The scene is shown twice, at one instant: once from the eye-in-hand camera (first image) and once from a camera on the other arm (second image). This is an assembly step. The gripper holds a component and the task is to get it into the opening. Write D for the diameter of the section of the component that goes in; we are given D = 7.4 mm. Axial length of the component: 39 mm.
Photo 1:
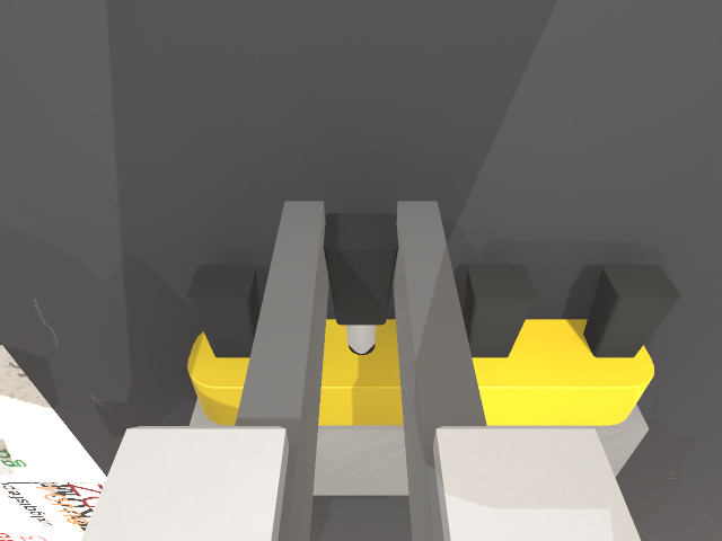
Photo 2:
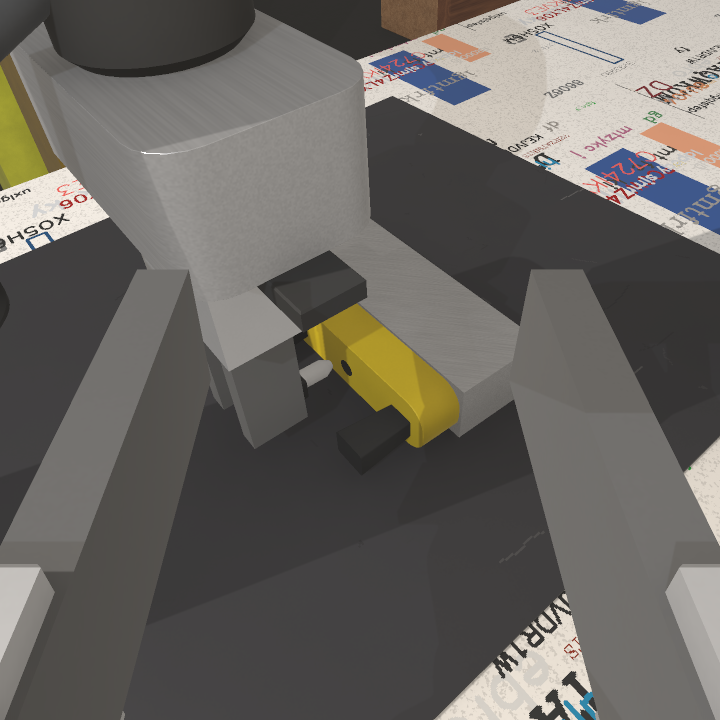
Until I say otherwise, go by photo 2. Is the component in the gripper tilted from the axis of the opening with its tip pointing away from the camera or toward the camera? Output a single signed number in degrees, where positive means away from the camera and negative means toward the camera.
2
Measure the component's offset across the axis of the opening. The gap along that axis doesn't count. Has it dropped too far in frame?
No
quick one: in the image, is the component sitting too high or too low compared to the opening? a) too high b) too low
a
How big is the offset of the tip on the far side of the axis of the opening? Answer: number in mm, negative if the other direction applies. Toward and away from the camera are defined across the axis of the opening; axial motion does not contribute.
-6
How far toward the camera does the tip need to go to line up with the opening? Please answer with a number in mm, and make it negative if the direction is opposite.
-6
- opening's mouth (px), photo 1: [361, 344]
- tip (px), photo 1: [361, 348]
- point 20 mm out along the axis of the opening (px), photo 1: [361, 293]
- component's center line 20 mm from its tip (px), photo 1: [361, 294]
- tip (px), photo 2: [330, 364]
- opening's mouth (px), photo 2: [346, 368]
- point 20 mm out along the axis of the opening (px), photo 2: [306, 391]
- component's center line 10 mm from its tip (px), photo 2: [309, 375]
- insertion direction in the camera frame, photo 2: [0.80, -0.47, 0.38]
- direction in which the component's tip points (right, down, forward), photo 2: [0.80, -0.44, 0.41]
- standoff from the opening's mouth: 7 mm
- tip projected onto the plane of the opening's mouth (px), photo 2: [345, 355]
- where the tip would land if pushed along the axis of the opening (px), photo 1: [361, 366]
